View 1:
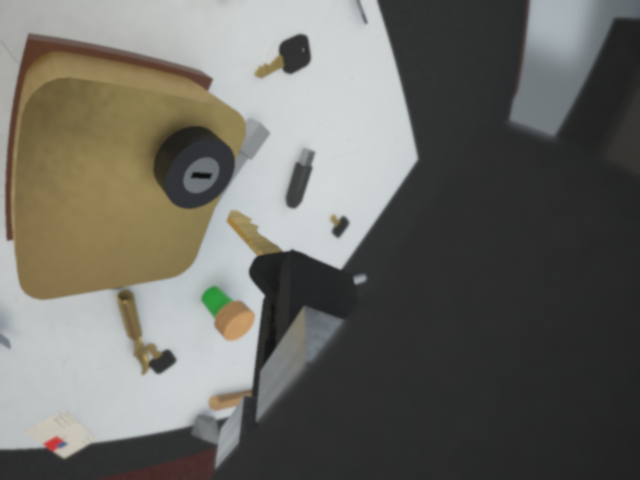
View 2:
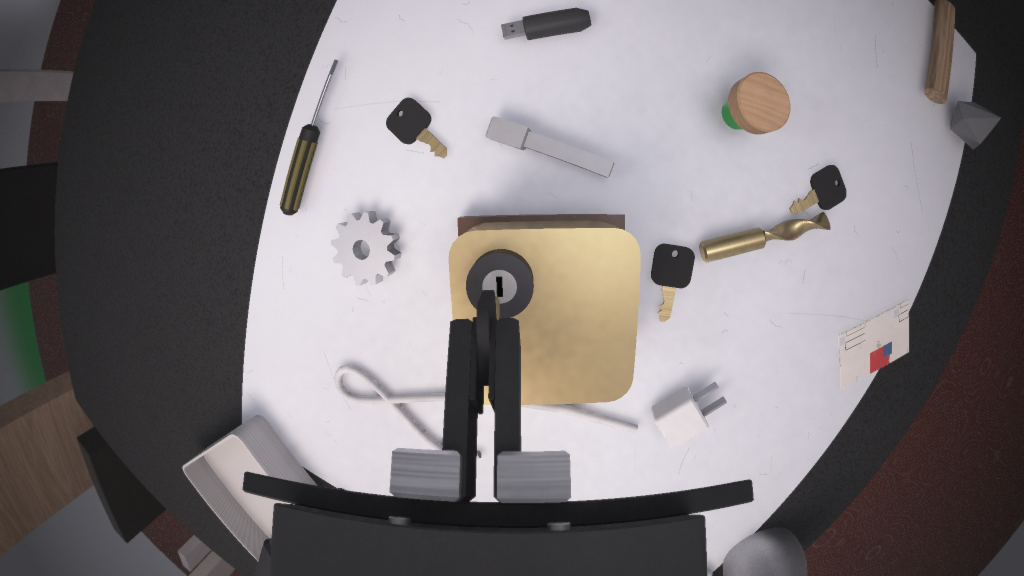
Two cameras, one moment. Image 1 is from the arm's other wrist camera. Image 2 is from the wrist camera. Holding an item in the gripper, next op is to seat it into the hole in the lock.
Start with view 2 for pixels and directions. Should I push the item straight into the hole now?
No. Move the item 0.6 mm left and 0.7 mm up in the image. Then push it straight in.
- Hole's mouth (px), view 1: (201, 175)
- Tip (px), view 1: (232, 212)
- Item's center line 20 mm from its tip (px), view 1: (272, 255)
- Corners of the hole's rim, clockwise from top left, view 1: (192, 171), (212, 173), (210, 179), (190, 178)
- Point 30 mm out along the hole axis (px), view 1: (250, 227)
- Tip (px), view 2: (496, 303)
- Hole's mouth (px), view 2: (499, 286)
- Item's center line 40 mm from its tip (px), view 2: (485, 347)
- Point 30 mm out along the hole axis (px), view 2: (492, 308)
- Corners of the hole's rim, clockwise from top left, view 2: (496, 276), (502, 276), (503, 296), (496, 297)
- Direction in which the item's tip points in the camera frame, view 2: [0.04, -0.25, 0.97]
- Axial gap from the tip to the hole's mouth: 21.6 mm
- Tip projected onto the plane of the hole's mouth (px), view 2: (500, 288)
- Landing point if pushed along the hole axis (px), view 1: (199, 176)
